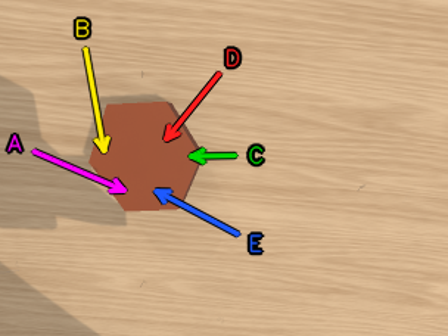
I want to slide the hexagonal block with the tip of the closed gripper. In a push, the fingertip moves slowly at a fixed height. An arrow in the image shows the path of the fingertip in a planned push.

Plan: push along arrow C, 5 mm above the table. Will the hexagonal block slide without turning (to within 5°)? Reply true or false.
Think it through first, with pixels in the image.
The push goes from (235, 155) to (191, 156).
In the image, it goes mostly left.
The center of mass is at (148, 158).
The push's line passes through the center of mass.
Pushing left, through the center of mass, slides it with almost no turn.
Answer: true
